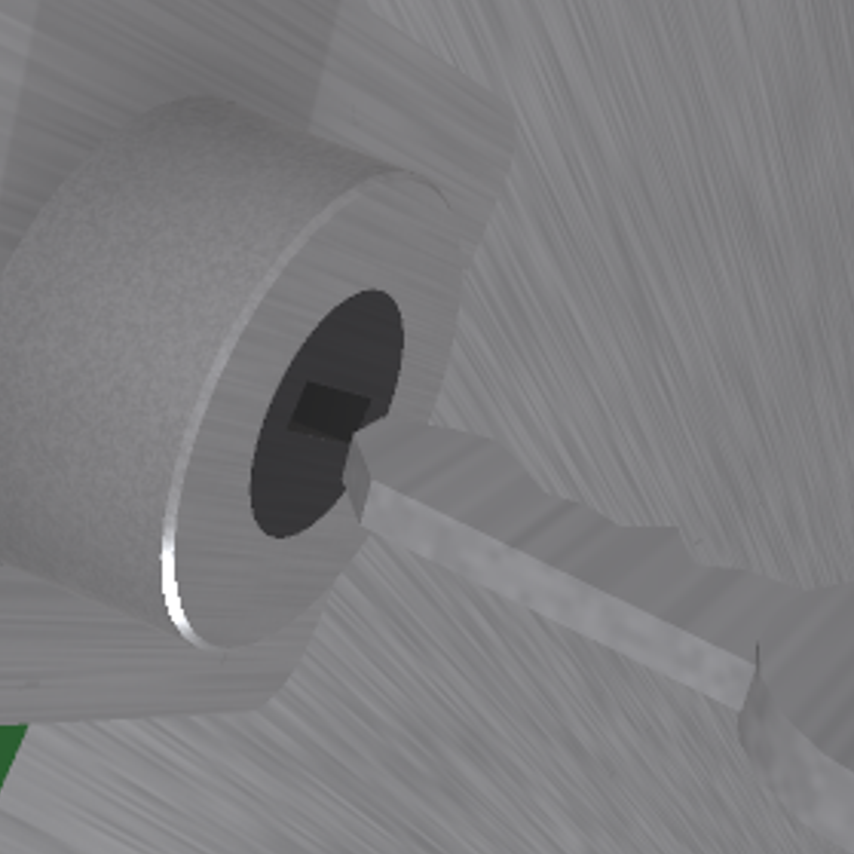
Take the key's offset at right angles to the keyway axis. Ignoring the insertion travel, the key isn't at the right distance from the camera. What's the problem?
It's too close to the camera.

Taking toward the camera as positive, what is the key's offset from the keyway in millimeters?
12 mm

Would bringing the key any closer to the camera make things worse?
Yes

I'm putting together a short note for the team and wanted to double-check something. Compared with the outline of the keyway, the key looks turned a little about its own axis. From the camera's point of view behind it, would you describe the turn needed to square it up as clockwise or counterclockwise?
Clockwise

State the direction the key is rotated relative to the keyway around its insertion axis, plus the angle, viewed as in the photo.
counterclockwise, 26°

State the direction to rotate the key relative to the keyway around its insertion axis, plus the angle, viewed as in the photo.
clockwise, 26°

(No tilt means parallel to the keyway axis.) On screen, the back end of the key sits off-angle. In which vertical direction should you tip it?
Up
